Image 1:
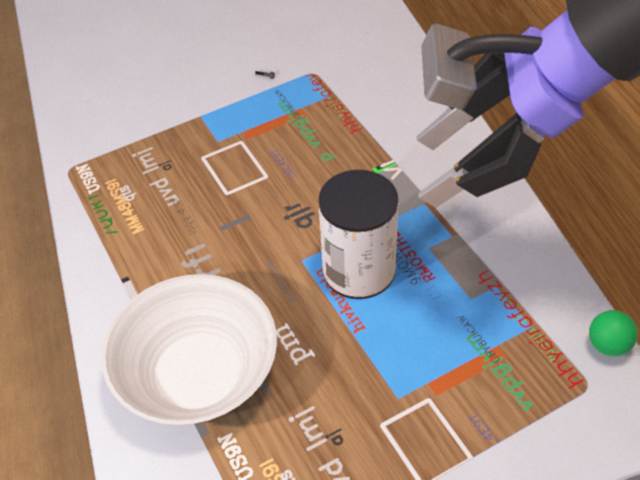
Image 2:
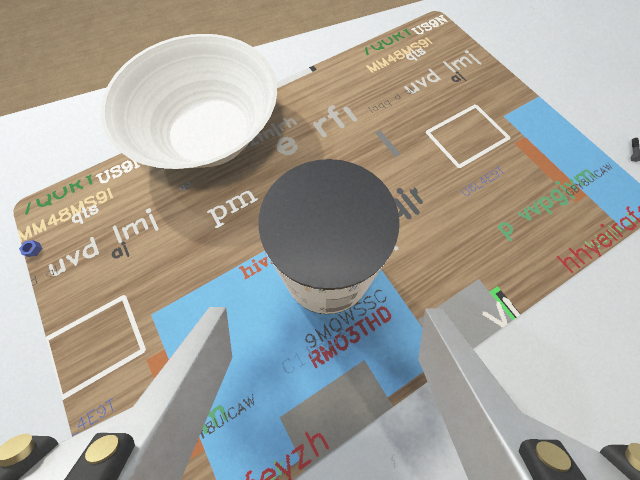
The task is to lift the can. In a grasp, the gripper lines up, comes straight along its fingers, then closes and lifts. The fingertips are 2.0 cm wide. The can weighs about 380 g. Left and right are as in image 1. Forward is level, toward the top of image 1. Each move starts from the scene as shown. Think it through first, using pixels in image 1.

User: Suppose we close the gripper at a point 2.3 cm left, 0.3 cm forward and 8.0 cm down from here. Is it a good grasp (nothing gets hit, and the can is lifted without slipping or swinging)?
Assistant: Open fingertips: [398, 252] and [397, 201]
Their height above the table: 6.9 cm
Way in: clear.
The fingers overlap it by 1.1 cm from their tips.
They meet a corner or a slope.
That's too steep for friction to hold.
Answer: No

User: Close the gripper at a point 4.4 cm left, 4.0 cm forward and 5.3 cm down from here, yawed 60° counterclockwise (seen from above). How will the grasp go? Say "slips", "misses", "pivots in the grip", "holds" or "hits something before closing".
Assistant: Open fingertips: [346, 168] and [403, 193]
Their height above the table: 9.5 cm
Way in: clear.
The fingers overlap it by 1.0 cm from their tips.
They meet a corner or a slope.
That's too steep for friction to hold.
Answer: slips
